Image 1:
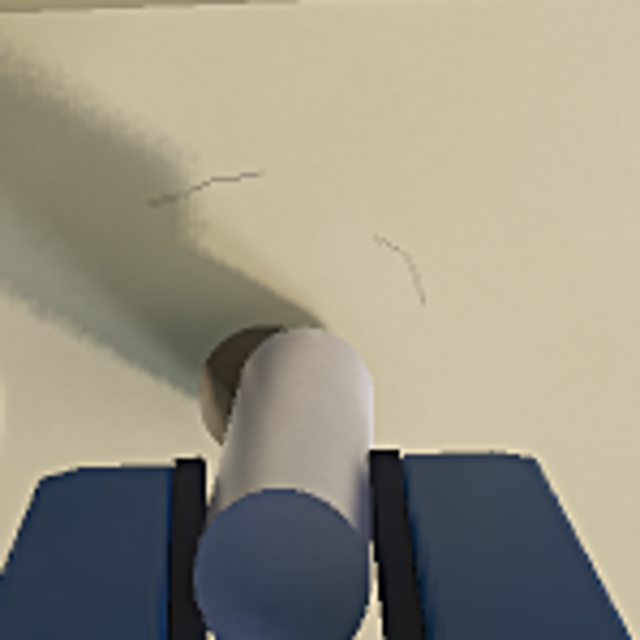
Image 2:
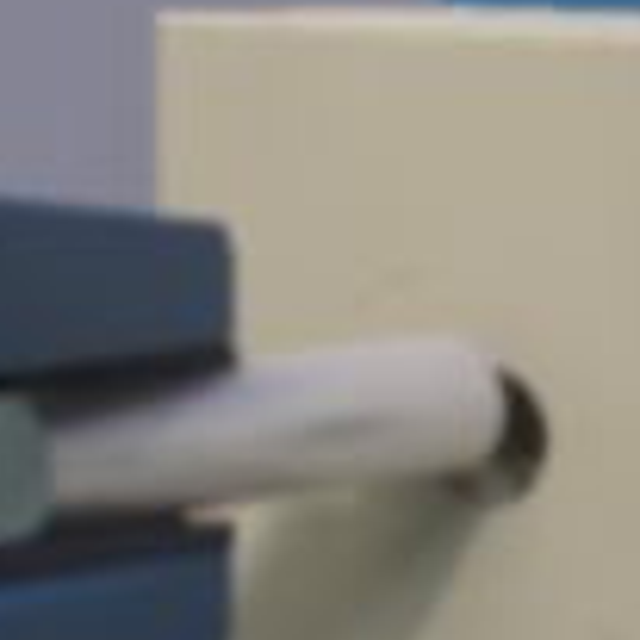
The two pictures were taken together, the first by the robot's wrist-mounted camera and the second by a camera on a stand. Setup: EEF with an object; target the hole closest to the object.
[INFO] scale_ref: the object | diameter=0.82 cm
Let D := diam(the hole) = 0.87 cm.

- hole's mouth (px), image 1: (268, 395)
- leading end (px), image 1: (305, 397)
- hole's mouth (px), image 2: (487, 438)
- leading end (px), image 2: (450, 402)
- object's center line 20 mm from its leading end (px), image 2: (213, 437)
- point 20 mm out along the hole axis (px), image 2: (296, 465)
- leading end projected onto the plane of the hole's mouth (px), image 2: (475, 399)
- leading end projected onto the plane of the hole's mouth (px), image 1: (305, 380)
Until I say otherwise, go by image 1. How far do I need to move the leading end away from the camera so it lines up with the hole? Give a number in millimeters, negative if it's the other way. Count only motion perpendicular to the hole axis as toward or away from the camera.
0.9
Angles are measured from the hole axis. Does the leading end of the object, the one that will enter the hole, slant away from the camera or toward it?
away
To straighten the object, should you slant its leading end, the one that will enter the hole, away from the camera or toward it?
toward
